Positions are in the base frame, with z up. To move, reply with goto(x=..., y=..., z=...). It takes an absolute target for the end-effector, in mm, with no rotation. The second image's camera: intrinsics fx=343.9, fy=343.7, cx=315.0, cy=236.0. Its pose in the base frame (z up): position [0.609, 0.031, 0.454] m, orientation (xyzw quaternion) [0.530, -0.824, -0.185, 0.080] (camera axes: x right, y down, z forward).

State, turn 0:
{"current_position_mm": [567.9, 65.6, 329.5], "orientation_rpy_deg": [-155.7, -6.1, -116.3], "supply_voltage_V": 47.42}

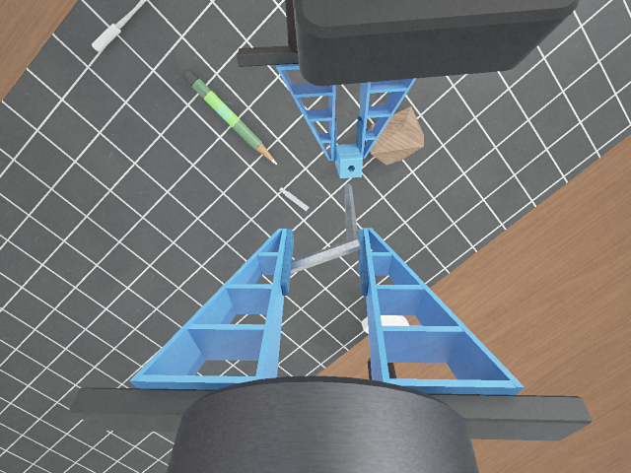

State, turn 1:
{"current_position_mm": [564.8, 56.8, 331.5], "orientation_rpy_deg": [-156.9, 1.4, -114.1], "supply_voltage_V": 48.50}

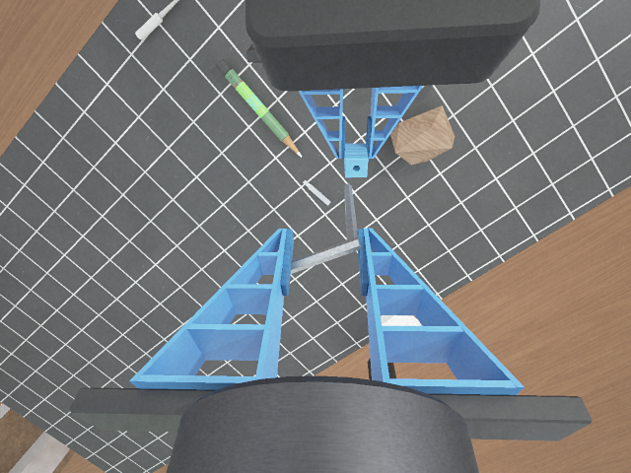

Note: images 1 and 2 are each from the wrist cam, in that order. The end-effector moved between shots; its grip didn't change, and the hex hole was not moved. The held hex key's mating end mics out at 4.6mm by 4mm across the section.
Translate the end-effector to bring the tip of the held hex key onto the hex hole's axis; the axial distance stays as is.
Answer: goto(x=561.9, y=51.4, z=331.3)

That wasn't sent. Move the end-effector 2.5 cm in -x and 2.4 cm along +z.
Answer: goto(x=539.8, y=56.8, z=355.5)
